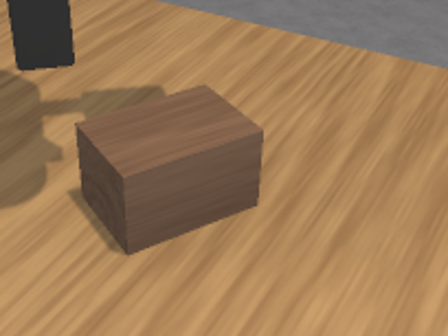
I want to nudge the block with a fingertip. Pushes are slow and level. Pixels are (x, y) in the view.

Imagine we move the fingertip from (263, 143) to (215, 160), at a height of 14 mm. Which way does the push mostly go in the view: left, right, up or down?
left

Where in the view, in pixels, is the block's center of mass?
(168, 165)

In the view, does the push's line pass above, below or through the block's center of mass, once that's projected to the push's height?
Through it

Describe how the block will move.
It slides along with almost no turn.
